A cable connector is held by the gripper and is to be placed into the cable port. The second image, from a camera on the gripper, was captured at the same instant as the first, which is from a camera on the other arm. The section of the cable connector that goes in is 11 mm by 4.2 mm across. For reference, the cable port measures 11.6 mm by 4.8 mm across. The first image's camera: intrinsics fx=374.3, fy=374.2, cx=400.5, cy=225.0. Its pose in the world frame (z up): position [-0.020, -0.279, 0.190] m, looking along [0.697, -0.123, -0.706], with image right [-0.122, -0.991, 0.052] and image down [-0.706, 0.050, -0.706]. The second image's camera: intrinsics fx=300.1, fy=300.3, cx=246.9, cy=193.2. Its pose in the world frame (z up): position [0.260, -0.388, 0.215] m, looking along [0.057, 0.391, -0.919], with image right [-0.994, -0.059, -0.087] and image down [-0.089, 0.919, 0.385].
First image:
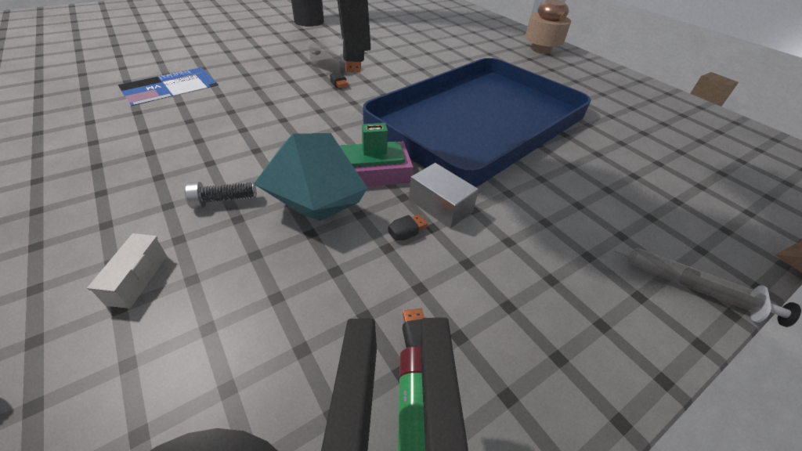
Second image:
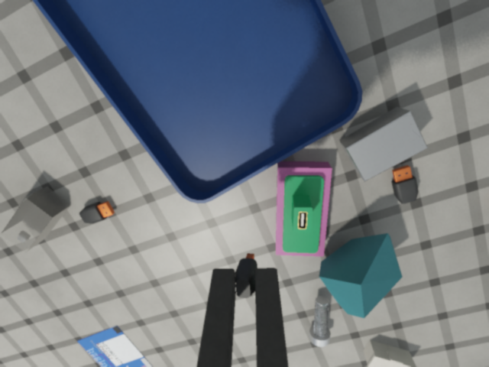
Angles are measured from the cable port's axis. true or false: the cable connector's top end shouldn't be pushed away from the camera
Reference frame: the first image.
true
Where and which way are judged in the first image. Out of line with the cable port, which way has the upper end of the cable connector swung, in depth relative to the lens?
Away from the lens
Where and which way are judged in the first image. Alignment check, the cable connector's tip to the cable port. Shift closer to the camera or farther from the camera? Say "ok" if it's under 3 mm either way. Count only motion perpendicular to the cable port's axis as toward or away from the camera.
closer
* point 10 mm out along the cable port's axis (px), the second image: (303,228)
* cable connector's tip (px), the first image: (353,71)
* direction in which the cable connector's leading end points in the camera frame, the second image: [0.17, -0.31, 0.94]
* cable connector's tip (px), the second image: (251,261)
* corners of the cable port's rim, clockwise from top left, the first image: (366,126), (381,125), (382,128), (367,129)
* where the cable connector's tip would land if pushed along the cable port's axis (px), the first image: (354,108)
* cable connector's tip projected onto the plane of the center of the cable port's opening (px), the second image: (254,234)
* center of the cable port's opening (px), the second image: (302,220)
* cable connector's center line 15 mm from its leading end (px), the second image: (246,276)
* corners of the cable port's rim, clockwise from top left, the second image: (299,212), (306,212), (305,228), (298,228)
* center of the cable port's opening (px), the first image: (374,127)
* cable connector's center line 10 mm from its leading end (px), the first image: (353,57)
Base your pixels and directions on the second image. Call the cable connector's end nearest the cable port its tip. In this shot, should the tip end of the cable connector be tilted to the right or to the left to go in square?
It should be tilted to the left.
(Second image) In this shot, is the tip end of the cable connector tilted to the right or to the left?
It's tilted to the right.
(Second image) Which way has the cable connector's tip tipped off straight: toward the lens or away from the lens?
Away from the lens, by 5°.
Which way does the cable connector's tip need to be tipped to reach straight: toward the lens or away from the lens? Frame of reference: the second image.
Toward the lens, by 5°.
